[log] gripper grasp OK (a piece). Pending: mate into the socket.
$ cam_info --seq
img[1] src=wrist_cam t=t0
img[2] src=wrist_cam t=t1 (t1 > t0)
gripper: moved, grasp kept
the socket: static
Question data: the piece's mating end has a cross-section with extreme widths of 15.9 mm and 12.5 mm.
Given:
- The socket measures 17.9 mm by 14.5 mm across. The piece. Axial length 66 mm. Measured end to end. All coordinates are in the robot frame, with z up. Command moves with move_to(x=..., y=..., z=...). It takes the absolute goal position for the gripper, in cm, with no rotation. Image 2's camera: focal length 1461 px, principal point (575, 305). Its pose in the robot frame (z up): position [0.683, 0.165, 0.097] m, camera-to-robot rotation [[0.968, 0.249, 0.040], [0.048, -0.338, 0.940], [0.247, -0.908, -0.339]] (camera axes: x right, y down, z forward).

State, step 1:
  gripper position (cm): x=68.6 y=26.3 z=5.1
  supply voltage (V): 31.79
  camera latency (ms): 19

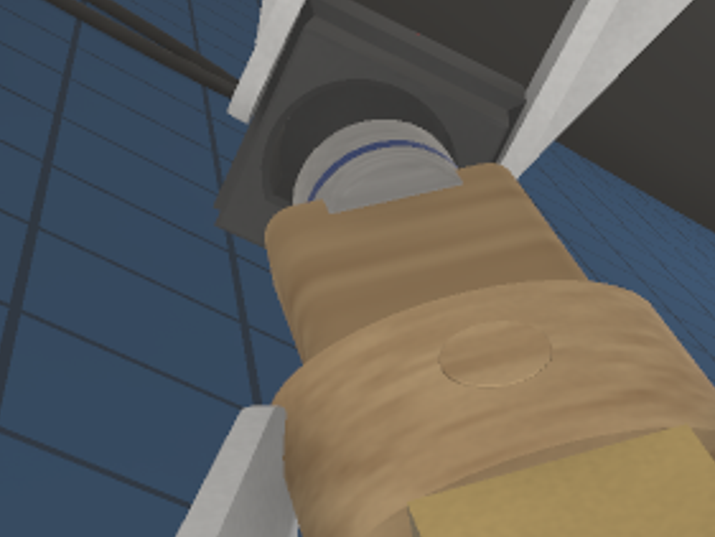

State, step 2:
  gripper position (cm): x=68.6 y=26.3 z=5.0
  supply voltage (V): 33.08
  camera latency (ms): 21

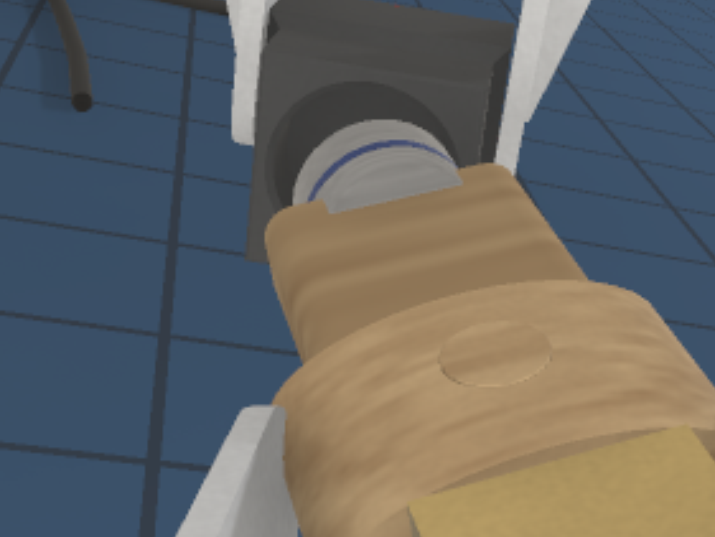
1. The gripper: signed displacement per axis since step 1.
x=0.0 y=0.0 z=-0.1
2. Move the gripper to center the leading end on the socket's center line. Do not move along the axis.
move_to(x=68.4, y=26.3, z=5.0)
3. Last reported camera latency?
21 ms
